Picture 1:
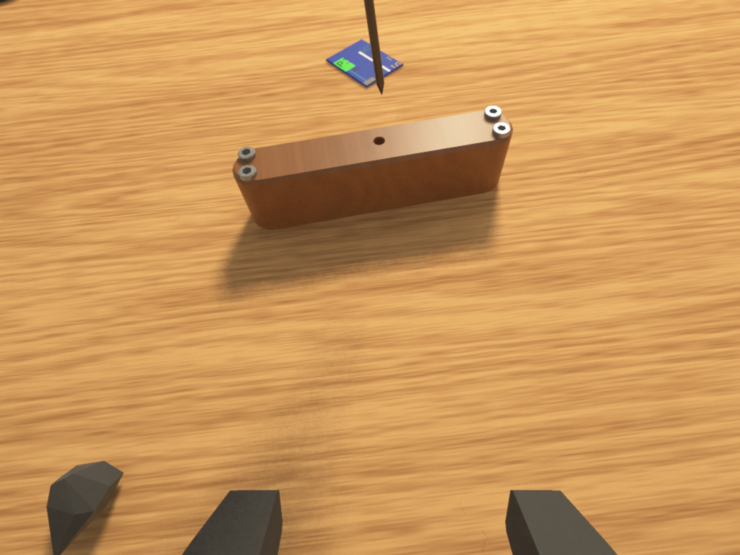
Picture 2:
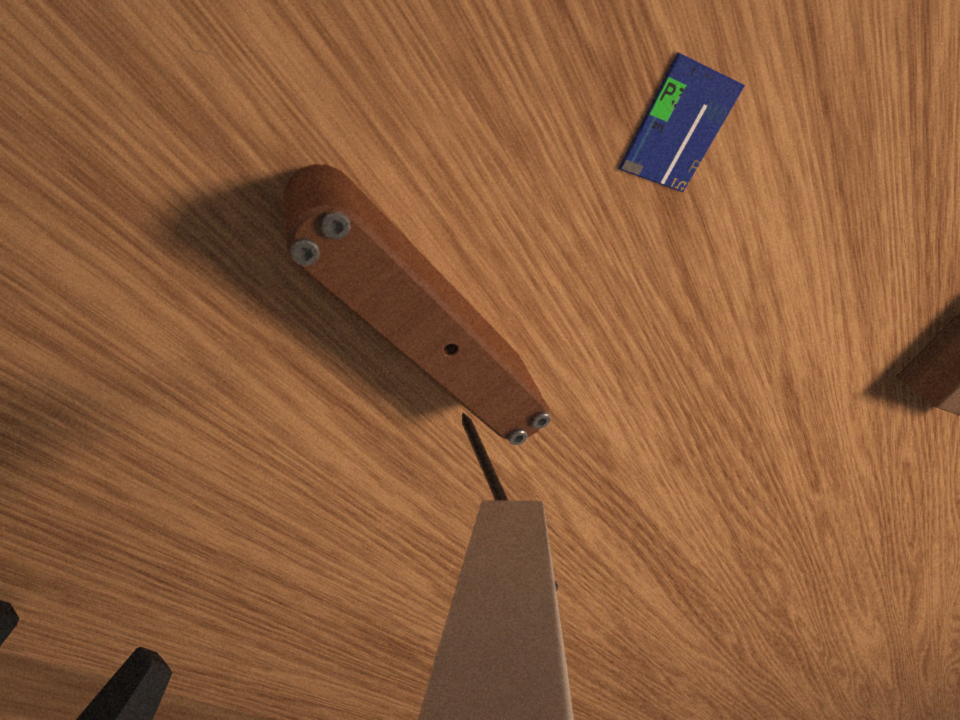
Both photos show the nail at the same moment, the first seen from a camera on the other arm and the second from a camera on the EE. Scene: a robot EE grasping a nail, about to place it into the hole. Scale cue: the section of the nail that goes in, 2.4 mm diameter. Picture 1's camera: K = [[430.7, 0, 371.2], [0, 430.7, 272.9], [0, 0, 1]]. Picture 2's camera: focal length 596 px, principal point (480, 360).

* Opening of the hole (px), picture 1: (379, 140)
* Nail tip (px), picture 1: (381, 94)
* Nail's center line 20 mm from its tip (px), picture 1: (371, 22)
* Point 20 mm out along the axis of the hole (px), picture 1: (376, 87)
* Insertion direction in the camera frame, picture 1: [0.05, 0.51, 0.86]
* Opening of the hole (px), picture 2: (450, 350)
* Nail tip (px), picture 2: (462, 413)
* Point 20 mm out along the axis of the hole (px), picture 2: (472, 402)
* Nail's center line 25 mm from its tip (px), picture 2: (496, 489)
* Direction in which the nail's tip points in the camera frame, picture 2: [-0.28, -0.51, 0.81]
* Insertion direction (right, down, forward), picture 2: [-0.28, -0.60, 0.75]
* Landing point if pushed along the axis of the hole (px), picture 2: (442, 360)
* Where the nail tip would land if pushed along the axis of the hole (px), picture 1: (383, 147)
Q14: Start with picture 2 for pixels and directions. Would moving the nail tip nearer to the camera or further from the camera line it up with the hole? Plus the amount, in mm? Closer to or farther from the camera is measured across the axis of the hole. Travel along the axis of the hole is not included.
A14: Nearer, 2.1 mm
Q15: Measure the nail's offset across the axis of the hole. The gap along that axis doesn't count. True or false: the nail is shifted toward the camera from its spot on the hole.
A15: False
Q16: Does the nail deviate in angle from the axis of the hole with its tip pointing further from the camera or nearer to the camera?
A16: Further
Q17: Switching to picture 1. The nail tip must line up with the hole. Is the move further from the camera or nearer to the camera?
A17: Further
